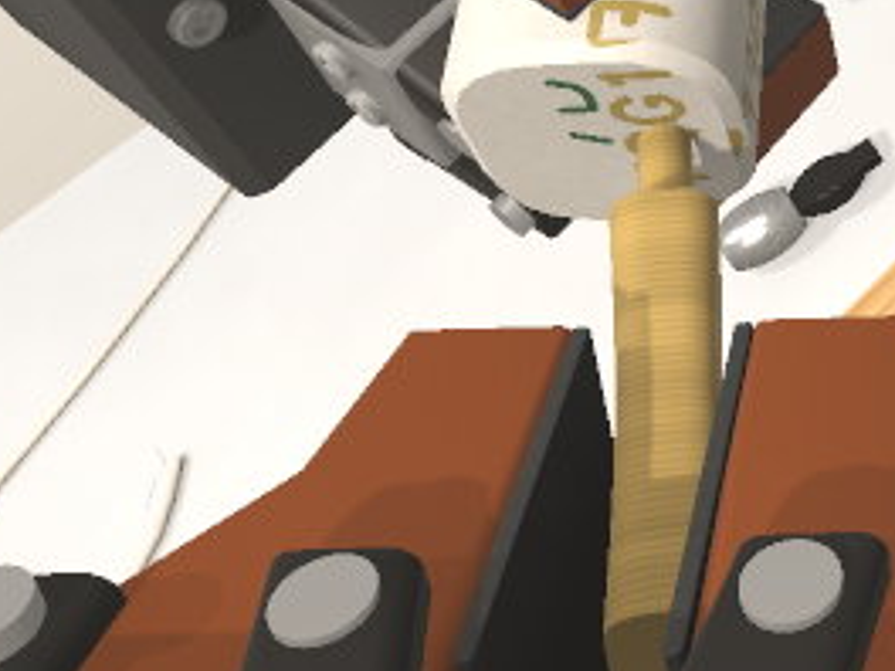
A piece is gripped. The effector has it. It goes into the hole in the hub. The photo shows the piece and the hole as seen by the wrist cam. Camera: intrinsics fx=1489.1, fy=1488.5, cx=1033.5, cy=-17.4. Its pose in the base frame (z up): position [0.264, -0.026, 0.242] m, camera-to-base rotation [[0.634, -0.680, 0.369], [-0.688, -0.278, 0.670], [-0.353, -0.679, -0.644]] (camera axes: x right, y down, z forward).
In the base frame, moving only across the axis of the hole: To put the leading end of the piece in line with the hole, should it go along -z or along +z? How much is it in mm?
-z, 2 mm
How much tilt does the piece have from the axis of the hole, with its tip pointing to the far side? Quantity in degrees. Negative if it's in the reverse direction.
10
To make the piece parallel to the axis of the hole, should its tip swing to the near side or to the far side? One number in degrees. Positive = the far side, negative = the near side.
-10
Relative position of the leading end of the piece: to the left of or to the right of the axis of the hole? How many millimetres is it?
0 mm
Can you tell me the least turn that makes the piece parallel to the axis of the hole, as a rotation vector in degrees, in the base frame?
[5, -3, -10]
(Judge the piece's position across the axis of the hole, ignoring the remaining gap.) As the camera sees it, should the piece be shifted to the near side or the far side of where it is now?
the far side
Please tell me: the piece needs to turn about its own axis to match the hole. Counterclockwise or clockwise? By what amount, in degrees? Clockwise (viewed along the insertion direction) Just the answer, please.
Counterclockwise, 8 deg
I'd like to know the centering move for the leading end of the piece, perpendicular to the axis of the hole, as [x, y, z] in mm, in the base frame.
[-0.2, 0.7, -1.6]
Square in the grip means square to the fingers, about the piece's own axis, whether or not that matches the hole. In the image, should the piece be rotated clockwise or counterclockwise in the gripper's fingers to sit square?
counterclockwise
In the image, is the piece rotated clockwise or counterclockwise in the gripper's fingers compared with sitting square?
clockwise
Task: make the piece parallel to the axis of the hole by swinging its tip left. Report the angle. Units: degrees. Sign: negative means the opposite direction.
-5
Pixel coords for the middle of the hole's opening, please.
(670, 152)
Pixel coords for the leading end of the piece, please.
(665, 147)
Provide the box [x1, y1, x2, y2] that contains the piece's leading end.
[637, 121, 692, 172]
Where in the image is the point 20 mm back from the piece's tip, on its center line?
(670, 389)
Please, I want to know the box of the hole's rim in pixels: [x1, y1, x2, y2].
[639, 131, 701, 172]
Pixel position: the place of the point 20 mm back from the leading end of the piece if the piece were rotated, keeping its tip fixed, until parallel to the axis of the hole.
(637, 413)
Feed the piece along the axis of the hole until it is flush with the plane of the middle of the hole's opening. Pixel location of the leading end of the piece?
(666, 140)
